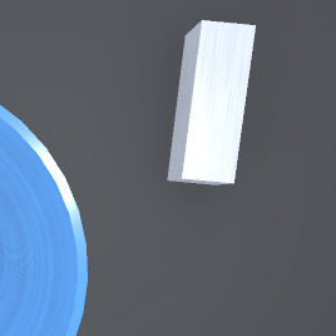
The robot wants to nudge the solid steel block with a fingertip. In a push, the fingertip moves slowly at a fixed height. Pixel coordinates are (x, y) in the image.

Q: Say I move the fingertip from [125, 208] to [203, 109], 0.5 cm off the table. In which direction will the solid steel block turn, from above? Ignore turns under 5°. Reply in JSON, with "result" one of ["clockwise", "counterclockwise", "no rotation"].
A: {"result": "counterclockwise"}
